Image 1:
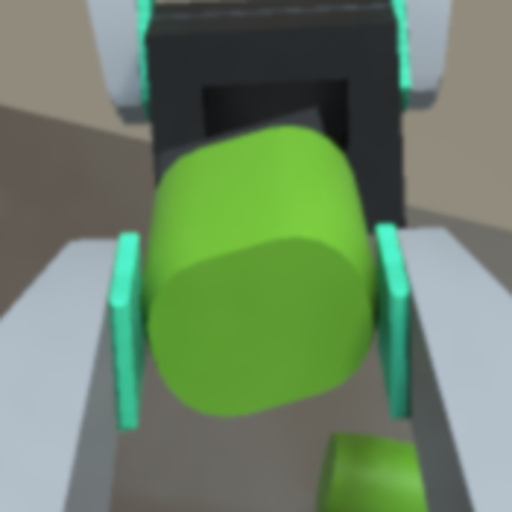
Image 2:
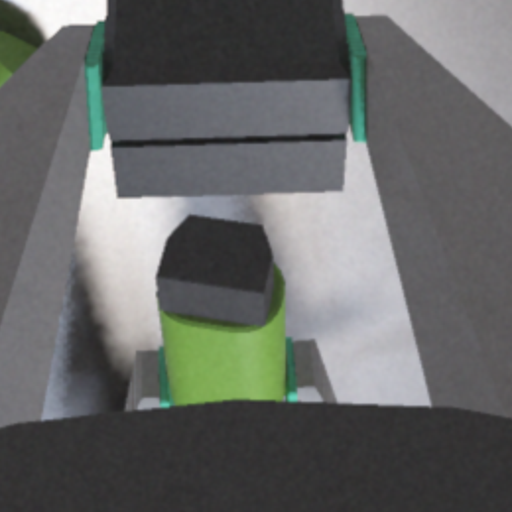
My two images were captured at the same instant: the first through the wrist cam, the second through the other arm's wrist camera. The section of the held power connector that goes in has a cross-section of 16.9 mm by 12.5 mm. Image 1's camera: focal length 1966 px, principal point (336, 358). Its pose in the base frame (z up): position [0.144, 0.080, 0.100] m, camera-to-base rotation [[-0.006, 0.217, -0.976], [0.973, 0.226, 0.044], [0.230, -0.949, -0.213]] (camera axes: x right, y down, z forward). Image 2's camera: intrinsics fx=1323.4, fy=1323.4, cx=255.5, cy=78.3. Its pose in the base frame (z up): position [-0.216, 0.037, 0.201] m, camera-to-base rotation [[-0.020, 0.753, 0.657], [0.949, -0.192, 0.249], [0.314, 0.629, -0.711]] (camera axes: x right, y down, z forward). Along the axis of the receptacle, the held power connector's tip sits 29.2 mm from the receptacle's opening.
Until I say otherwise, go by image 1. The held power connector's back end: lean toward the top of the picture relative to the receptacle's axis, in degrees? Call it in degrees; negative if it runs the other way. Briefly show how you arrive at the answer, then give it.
Leading end at (255, 185)
30 mm back along its center line: (258, 268)
If it were straight, that would be at (252, 271)
The difference has a component of 2.3 px toward the top of the picture
At about 10.59 px/mm, that's 2.3 / 10.59 = 0.2 mm
Its back end leans asin(0.2 / 30) = 0° that way
Answer: 0
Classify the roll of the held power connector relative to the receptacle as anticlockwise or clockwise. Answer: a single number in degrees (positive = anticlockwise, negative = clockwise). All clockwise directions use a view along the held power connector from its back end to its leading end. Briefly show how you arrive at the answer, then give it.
Across its leading end, its midline runs from (178, 208) to (332, 163)
Matched to the receptacle, that would run from (175, 190) to (336, 180)
So it's rolled about 13° anticlockwise
Answer: +13
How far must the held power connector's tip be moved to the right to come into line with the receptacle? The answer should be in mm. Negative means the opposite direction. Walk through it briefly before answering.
Leading end at (255, 185), receptacle at (277, 136)
Gap along the axis ≈ 29.2 mm
Pushed straight in, it lands at (258, 122)
Its miss has a component of 19.1 px to the left
Scale that way ≈ 8.39 px/mm
Offset = 19.1 / 8.39 = 2.3 mm
Answer: +2.3
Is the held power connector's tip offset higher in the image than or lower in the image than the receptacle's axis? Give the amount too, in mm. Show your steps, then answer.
Leading end at (255, 185), receptacle at (277, 136)
Gap along the axis ≈ 29.2 mm
Pushed straight in, it lands at (258, 122)
Its miss has a component of 13.8 px toward the top of the picture
Scale that way ≈ 8.27 px/mm
Offset = 13.8 / 8.27 = 1.7 mm
Answer: 1.7 mm higher
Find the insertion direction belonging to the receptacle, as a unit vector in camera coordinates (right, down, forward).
[-0.03, -0.34, 0.94]
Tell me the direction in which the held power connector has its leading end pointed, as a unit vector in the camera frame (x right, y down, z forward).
[-0.05, -0.33, 0.94]
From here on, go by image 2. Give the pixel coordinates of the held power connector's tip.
(217, 251)
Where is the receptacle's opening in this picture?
(228, 120)
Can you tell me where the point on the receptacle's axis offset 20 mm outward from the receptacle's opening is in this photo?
(230, 206)
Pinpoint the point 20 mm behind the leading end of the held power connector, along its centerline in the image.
(223, 319)
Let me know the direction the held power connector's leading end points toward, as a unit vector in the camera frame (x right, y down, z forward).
[-0.02, -0.67, -0.75]
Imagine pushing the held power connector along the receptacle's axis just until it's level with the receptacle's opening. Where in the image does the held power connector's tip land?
(212, 131)
